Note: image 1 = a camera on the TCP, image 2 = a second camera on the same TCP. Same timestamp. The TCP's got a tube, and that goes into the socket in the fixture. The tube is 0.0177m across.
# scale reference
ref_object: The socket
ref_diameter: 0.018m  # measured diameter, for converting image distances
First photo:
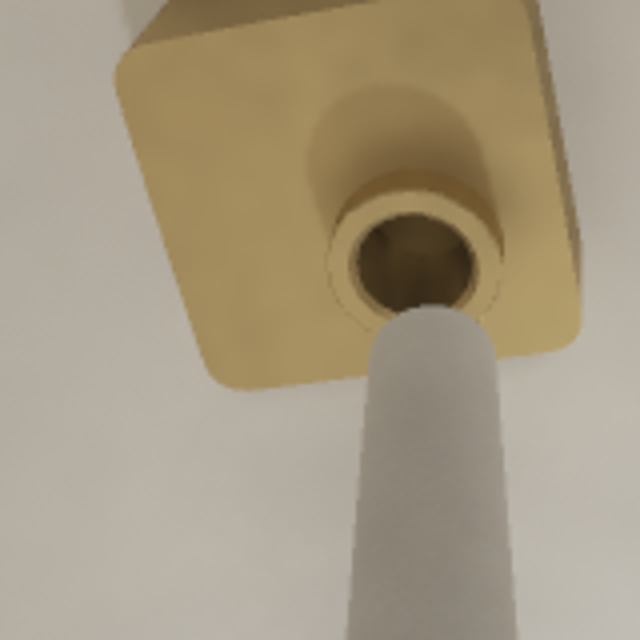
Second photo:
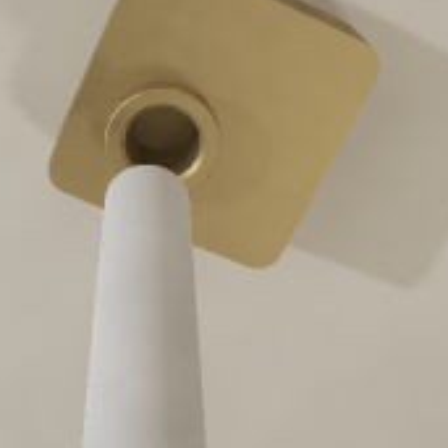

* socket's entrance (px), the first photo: (413, 270)
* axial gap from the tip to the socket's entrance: 25.1 mm
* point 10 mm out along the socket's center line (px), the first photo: (406, 303)
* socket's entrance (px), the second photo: (162, 145)
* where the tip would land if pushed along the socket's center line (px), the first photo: (446, 273)
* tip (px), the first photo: (432, 362)
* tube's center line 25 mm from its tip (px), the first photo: (432, 462)
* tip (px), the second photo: (147, 202)
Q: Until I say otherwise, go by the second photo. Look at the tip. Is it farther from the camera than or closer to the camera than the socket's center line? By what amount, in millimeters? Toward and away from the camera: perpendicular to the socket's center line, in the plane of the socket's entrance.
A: 4.0 mm farther
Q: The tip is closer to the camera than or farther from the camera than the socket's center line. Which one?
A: farther
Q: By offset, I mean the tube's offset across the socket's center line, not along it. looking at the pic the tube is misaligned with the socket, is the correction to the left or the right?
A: to the right
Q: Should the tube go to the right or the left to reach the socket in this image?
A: The right
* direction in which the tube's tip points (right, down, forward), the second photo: [-0.05, -0.44, 0.90]
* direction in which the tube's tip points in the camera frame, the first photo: [-0.05, -0.44, 0.90]
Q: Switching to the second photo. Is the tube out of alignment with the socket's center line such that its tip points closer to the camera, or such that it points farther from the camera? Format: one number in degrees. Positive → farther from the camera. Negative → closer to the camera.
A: -6
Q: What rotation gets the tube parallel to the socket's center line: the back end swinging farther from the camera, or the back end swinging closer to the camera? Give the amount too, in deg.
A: 6° closer
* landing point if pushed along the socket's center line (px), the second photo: (148, 160)
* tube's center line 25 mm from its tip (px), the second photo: (146, 267)
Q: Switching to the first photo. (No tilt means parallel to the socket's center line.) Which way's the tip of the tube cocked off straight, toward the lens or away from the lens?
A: Away
